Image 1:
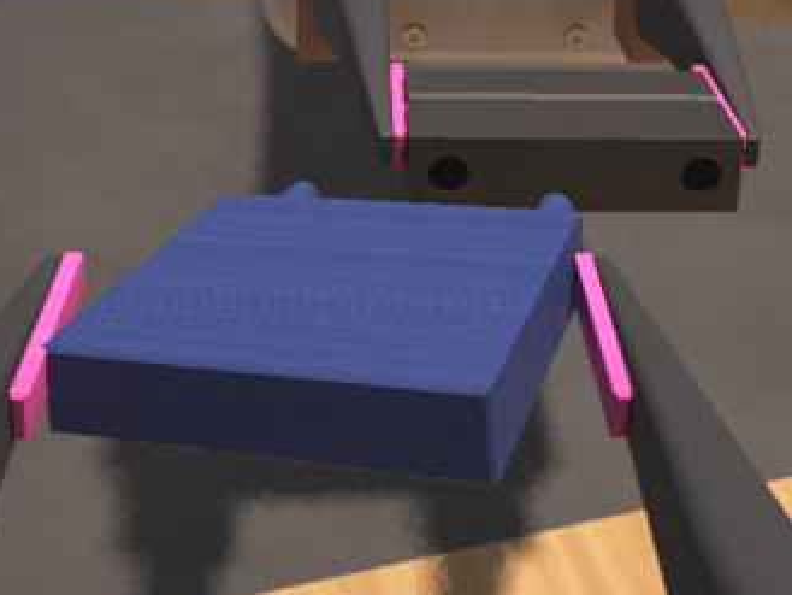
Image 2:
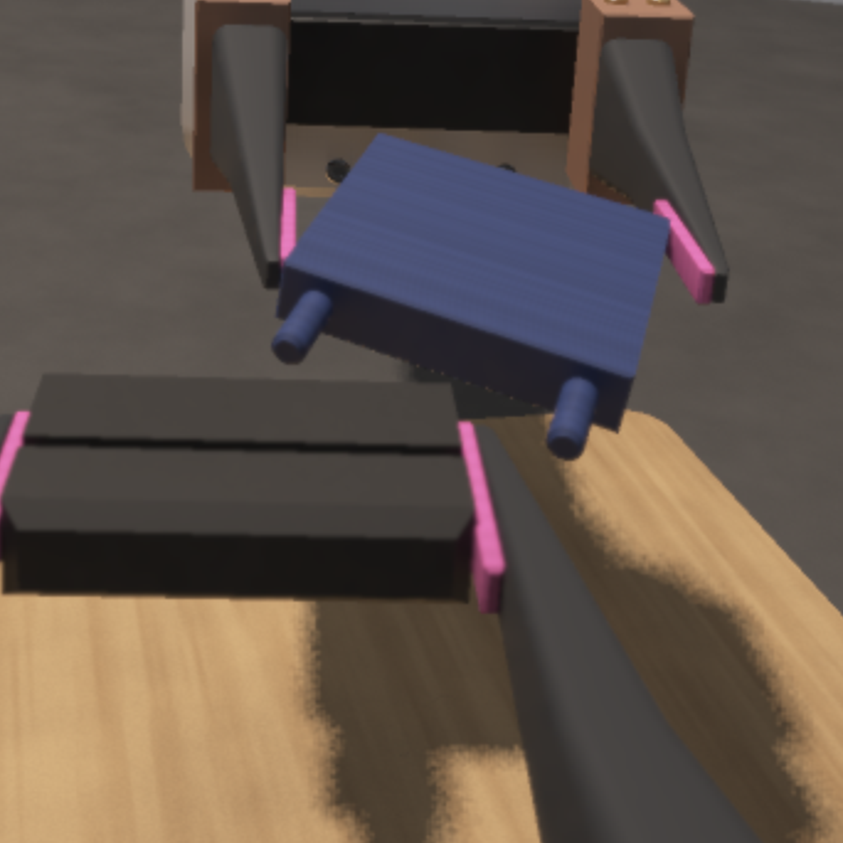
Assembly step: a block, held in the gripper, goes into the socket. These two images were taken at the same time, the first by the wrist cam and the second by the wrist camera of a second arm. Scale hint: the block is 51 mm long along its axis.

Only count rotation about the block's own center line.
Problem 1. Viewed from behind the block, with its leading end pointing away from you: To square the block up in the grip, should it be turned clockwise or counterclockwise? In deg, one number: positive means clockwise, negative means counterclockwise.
5.8
